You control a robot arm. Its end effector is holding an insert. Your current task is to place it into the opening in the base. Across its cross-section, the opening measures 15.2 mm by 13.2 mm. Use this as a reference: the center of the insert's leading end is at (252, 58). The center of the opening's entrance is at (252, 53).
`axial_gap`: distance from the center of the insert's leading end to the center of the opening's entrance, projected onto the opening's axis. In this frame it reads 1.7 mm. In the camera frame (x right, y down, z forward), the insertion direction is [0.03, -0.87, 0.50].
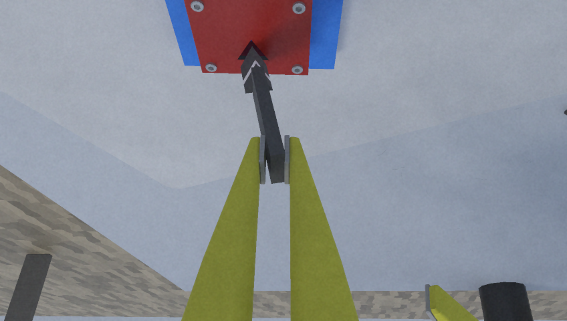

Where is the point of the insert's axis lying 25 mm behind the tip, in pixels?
(260, 91)
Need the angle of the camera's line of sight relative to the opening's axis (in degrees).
47
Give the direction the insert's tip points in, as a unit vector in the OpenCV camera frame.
[-0.18, -0.72, 0.66]
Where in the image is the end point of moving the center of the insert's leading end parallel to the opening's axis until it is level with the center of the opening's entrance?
(253, 56)
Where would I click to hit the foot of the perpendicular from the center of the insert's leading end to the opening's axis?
(252, 56)
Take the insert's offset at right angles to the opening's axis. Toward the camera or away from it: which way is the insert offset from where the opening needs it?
Away
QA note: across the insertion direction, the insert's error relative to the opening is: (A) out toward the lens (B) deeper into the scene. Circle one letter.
B
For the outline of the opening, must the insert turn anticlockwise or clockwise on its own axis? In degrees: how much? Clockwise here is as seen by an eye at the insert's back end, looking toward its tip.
1° anticlockwise
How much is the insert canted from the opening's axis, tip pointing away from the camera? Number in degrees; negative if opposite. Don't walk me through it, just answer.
+14
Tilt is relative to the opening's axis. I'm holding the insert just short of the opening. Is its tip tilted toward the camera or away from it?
Away from the camera.
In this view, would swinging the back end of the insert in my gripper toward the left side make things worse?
No
